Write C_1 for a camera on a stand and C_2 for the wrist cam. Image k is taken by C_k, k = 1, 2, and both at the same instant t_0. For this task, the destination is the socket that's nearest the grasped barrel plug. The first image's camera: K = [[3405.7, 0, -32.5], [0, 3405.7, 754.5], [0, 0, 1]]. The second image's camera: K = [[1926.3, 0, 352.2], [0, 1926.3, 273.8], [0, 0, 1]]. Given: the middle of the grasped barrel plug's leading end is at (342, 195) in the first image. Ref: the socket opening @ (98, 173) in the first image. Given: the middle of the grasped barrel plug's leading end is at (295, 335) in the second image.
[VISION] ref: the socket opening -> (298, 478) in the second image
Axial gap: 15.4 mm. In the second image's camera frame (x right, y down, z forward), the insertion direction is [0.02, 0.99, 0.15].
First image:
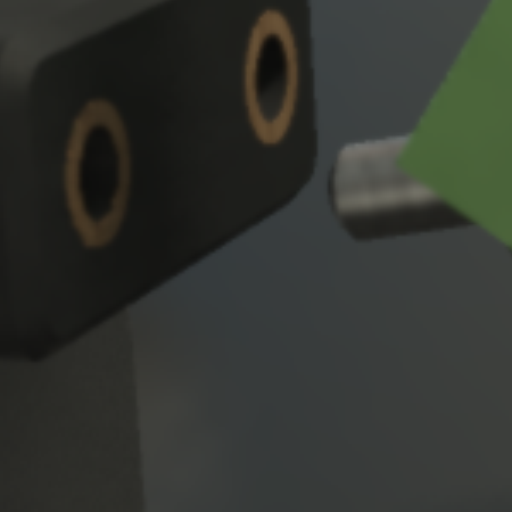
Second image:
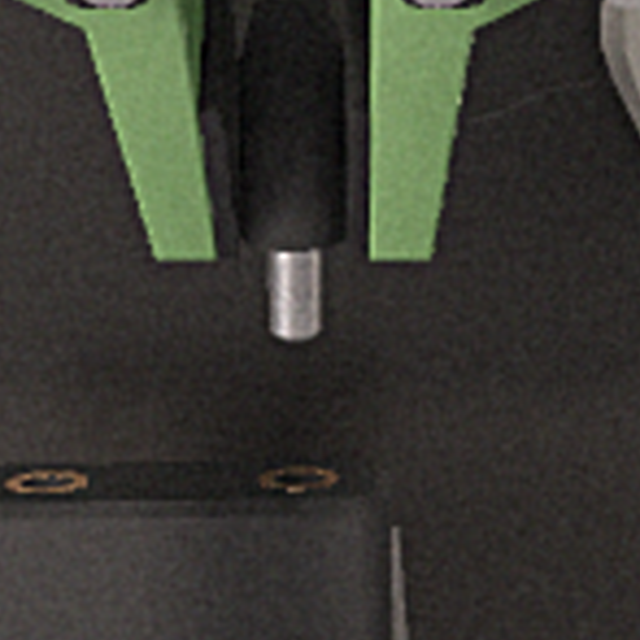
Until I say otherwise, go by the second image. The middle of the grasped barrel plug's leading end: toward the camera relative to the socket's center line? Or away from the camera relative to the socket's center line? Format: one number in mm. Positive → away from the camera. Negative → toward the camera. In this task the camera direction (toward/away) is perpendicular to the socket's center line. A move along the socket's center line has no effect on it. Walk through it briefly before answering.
The second image: tip at (295, 335), socket at (298, 478)
The first image: tip at (342, 195), socket at (98, 173)
Let g be the gap along the axis, d the offset away from the second image's camera, and s the offset to the right in the second image
s ≈ -0.1 mm
In the second image it looks 15.1 mm out along the axis: 0.97 g + 0.25 d = 15.1
In the first image it looks 1.0 mm across the axis (down is positive): 0.96 d + 0.27 s = 1.0
Solving: g = 15.3 mm, d = 1.1 mm
Final answer: 1.1
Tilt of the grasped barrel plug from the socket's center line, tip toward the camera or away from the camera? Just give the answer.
away
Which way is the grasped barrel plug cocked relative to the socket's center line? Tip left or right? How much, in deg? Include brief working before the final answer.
Tip at (295, 335)
30 mm back along its center line: (292, 57)
If it were straight, that would be at (289, 51)
The difference has a component of 3.1 px right
At about 9.74 px/mm, that's 3.1 / 9.74 = 0.3 mm
Its rear end leans asin(0.3 / 30) = 1° that way, so its tip points left
Final answer: left, 1°
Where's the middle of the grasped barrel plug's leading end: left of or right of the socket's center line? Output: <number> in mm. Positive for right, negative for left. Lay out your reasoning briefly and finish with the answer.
Tip at (295, 335), socket at (298, 478)
Gap along the axis ≈ 15.4 mm
Pushed straight in, it lands at (298, 476)
Its miss has a component of 0.6 px left
Scale that way ≈ 9.33 px/mm
Offset = 0.6 / 9.33 = 0.1 mm
Final answer: -0.1
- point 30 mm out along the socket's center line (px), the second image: (293, 199)
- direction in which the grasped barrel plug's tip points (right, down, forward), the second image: [0.00, 0.95, 0.31]
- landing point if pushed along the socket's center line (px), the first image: (100, 190)
